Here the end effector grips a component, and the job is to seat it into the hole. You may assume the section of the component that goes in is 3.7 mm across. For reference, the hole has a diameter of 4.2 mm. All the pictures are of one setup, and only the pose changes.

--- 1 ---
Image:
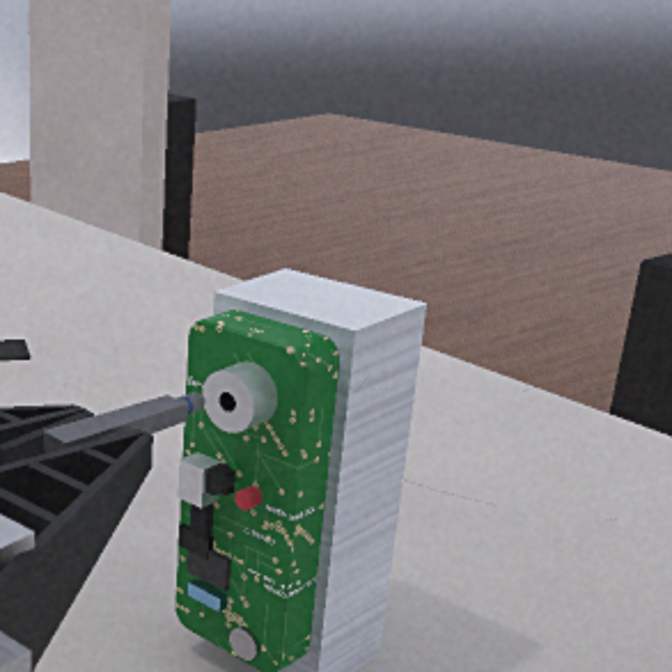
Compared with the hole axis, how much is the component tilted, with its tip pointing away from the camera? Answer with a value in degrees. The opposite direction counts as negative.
-4.7

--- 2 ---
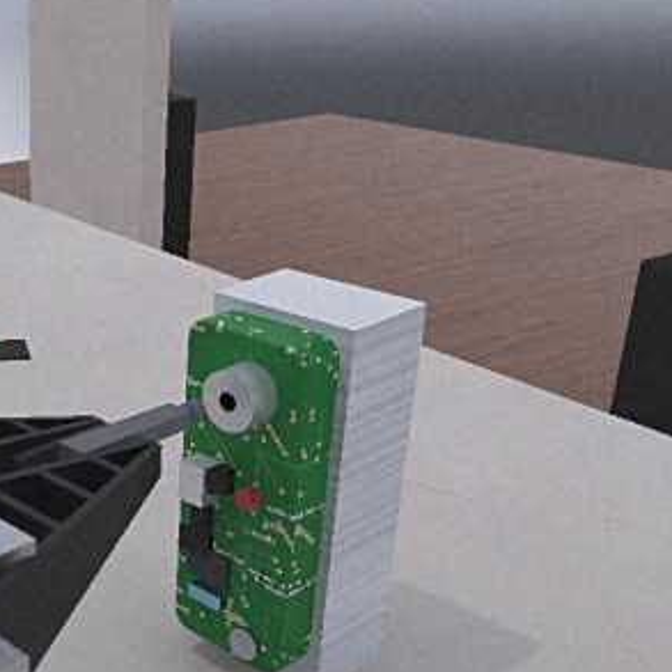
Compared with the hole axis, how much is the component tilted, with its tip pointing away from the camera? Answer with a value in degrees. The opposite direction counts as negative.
0.0

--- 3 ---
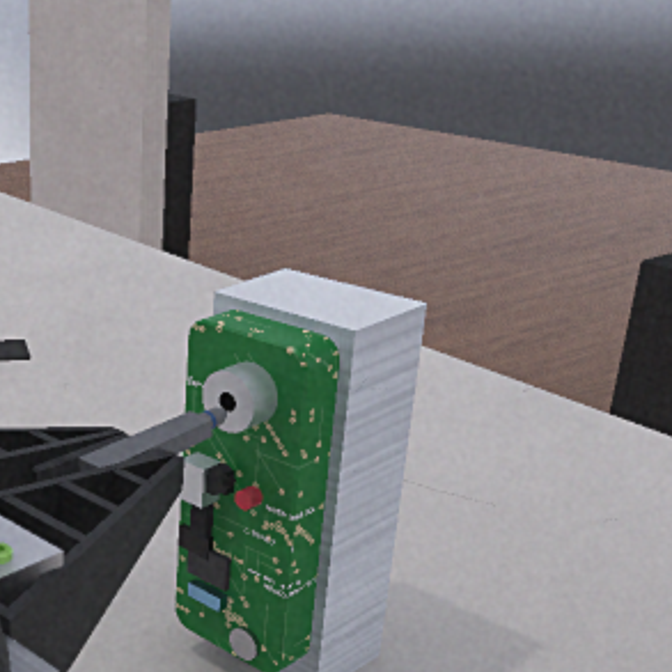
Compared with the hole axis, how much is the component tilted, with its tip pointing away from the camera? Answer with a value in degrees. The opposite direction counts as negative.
-1.5

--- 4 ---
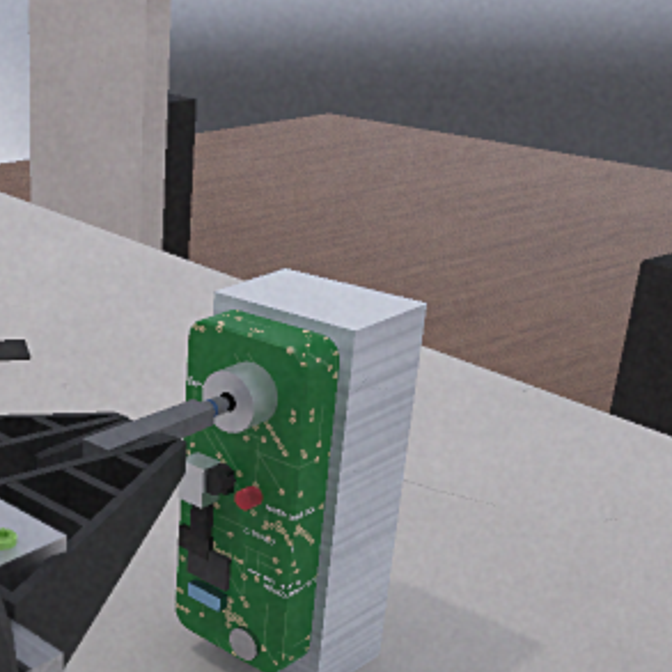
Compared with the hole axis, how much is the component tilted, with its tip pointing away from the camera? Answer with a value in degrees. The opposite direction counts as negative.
0.0

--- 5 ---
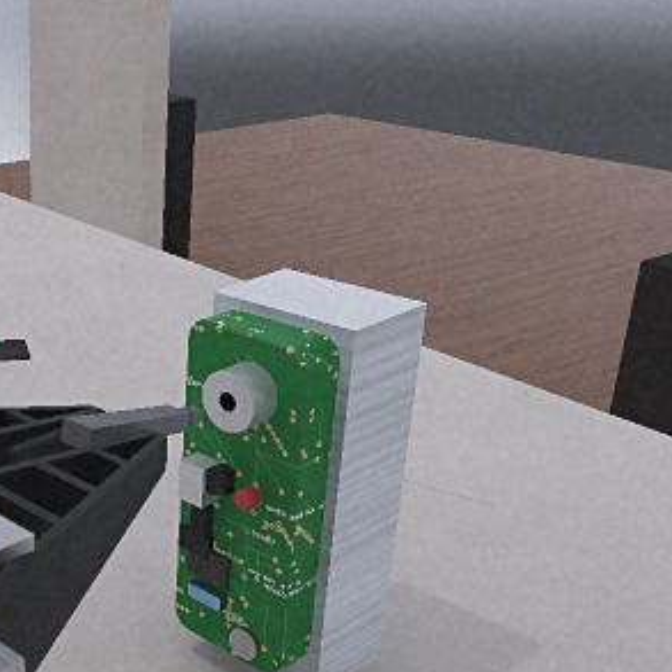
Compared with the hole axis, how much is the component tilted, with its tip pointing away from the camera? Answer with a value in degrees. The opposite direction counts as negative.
10.2

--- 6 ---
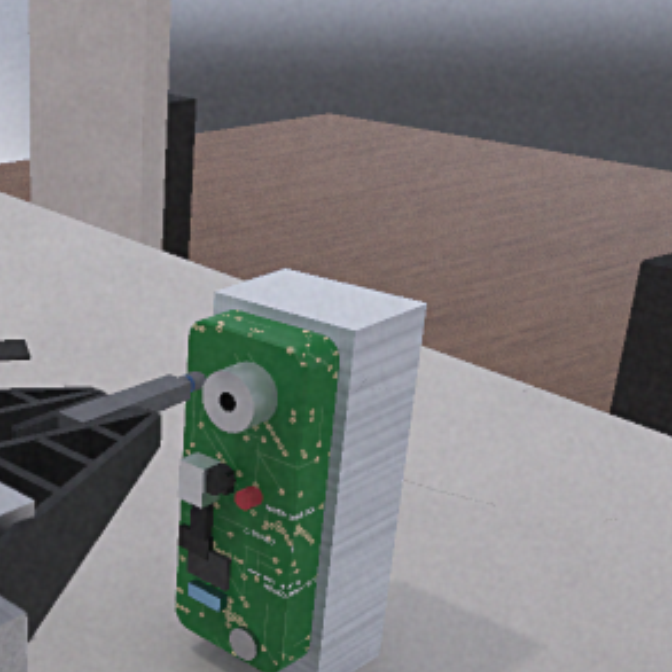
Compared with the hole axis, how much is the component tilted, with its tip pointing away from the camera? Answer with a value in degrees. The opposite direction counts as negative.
0.0

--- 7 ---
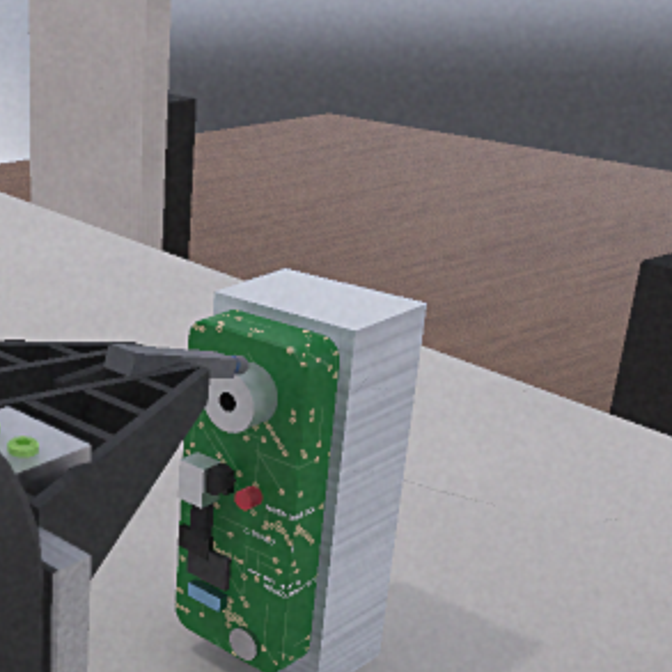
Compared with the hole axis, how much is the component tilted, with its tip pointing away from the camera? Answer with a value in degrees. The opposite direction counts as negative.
9.1

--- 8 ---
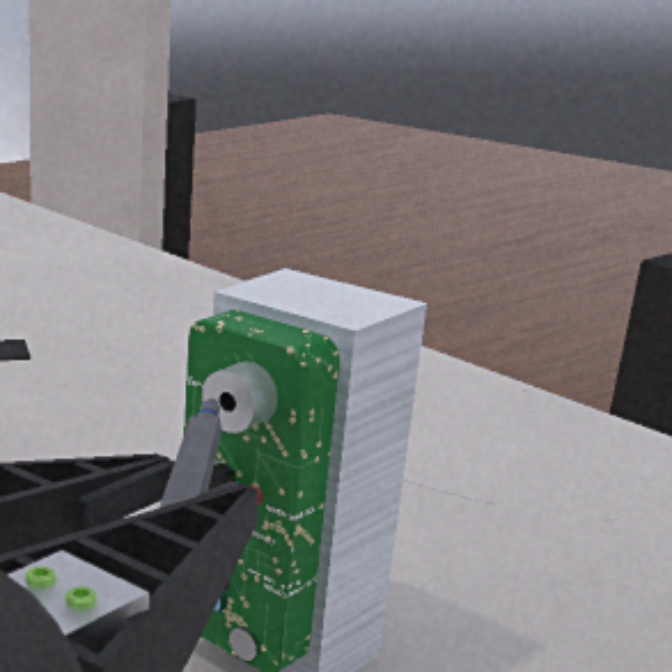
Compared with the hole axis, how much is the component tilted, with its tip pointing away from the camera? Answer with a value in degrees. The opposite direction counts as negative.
16.7
